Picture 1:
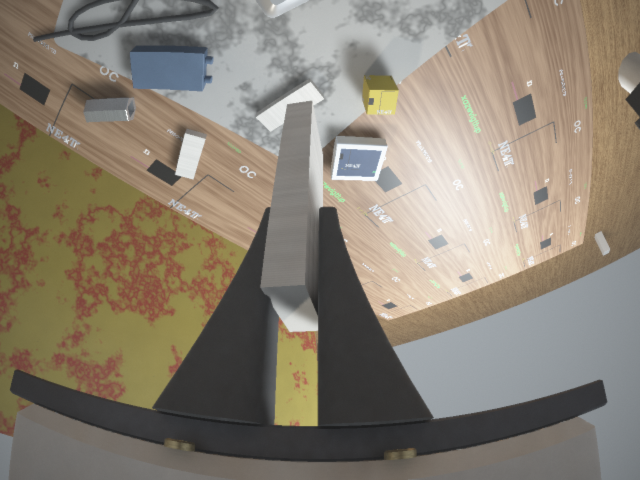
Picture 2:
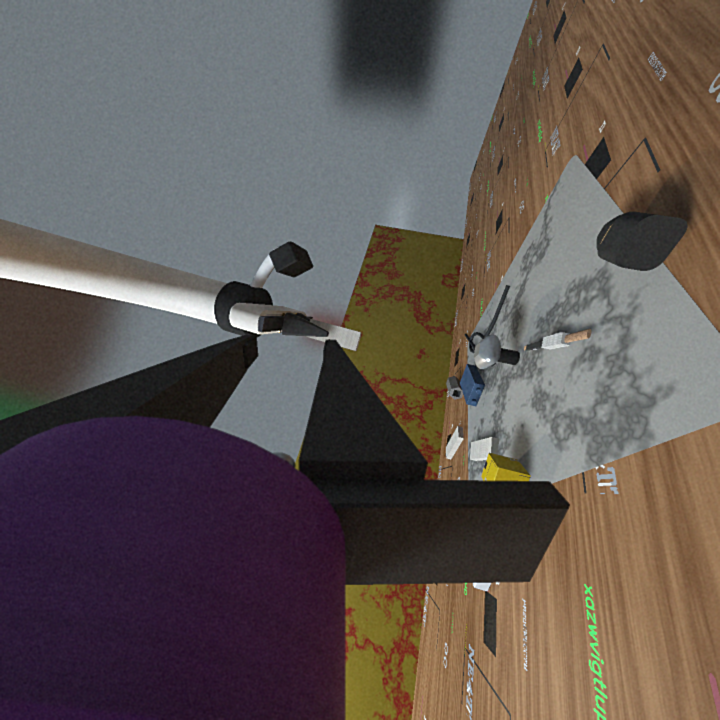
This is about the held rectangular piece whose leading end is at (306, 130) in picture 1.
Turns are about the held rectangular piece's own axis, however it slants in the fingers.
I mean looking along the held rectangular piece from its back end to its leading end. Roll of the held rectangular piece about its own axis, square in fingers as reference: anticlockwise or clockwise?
anticlockwise

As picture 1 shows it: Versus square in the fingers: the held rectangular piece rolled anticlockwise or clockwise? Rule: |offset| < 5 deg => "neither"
anticlockwise

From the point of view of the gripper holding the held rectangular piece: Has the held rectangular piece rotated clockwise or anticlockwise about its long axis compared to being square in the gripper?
anticlockwise
